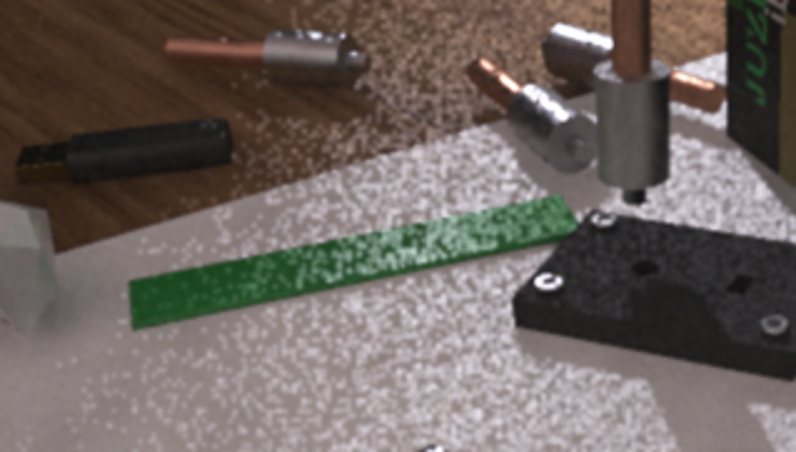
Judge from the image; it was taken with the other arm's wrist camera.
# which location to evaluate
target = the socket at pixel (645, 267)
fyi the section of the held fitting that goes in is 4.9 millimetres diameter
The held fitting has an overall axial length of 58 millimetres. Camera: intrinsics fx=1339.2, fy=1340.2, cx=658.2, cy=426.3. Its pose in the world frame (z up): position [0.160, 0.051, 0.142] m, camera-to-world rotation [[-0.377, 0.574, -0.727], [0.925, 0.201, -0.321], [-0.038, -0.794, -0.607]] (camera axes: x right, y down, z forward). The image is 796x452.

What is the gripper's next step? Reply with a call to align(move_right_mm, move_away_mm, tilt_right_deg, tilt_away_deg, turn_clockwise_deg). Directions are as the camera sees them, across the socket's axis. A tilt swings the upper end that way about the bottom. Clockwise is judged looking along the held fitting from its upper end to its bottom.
align(1.4, -8.3, -2, -4, 0)

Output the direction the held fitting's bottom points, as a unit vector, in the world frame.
[0.07, 0.00, -1.00]

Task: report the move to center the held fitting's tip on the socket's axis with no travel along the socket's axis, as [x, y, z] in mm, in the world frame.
[7.0, 4.7, 0.0]

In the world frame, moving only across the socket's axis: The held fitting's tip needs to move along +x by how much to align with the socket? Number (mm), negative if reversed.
7.0

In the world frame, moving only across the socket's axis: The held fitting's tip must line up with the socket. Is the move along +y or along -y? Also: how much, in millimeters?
+y, 4.7 mm

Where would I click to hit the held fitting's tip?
(634, 201)

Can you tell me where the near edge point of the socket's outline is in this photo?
(645, 274)

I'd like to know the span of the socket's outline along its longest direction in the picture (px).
28 px

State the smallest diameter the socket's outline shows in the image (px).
14 px

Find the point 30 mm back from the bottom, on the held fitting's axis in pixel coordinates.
(631, 51)

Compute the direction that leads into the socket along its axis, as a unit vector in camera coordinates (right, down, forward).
[0.04, 0.79, 0.61]

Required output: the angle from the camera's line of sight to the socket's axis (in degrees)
59°

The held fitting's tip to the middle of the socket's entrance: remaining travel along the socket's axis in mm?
10.3 mm

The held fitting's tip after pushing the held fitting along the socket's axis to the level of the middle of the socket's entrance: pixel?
(637, 246)

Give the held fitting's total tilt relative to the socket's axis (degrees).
4°
